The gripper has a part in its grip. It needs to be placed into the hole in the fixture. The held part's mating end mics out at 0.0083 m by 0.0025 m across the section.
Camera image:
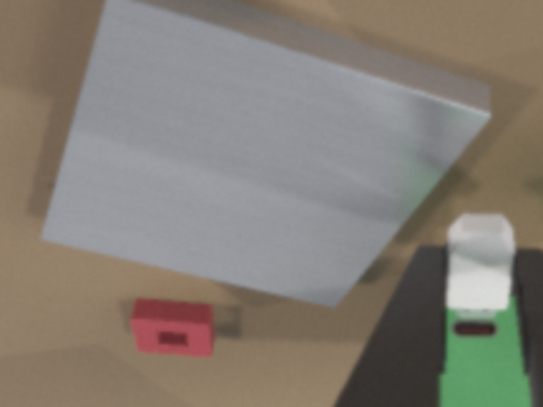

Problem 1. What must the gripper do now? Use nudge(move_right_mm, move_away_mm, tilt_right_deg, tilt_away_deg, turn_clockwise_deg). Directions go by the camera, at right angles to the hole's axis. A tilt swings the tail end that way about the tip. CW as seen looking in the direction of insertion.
nudge(0.0, 0.0, 0, 0, 0)

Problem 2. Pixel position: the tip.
[475, 312]

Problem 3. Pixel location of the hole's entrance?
[474, 328]

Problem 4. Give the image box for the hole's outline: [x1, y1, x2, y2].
[453, 321, 495, 335]

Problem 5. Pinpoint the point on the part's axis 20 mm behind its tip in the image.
[479, 262]

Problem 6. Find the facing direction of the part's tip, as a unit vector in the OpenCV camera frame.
[-0.02, 0.59, 0.81]

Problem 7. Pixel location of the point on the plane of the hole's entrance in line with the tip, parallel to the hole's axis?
[474, 328]
